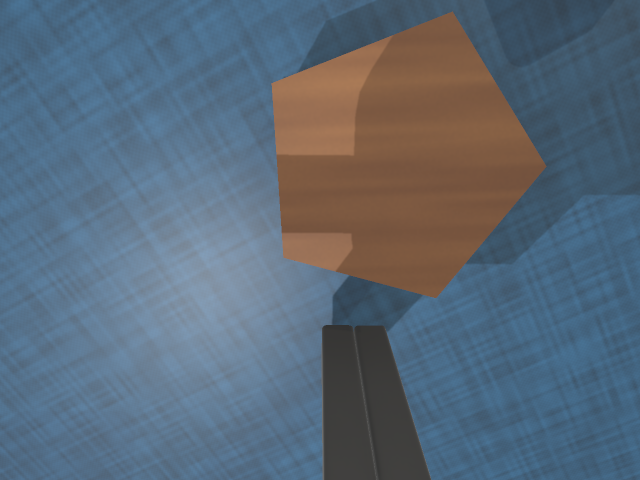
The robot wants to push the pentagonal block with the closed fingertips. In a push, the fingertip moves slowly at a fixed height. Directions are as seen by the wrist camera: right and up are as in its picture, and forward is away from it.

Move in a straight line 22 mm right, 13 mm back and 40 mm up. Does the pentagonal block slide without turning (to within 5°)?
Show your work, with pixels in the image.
The push goes from [353, 344] to [443, 200].
In the image, it goes mostly up.
The center of mass is at [383, 161]. Projected to the push's height, it's at [379, 158].
The push's line passes right of the center of mass.
Pushing up, right of the center of mass, turns it counterclockwise.
Answer: No.
